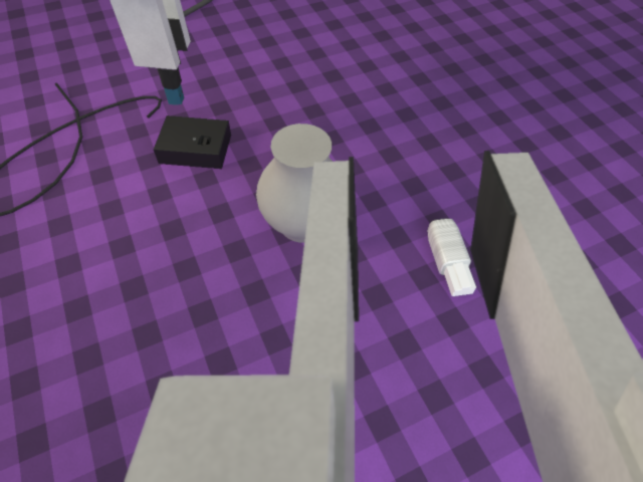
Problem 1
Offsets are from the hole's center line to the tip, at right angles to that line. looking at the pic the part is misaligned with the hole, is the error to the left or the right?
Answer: to the left
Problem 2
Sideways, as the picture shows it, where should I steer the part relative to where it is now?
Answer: Further right
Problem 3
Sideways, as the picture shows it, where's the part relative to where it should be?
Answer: Too far left
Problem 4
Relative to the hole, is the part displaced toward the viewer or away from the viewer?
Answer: Away from the viewer
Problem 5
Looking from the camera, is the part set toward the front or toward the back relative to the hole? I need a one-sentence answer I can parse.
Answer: It is set toward the back.
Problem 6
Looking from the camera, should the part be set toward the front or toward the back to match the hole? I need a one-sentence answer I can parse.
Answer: It should be set toward the front.
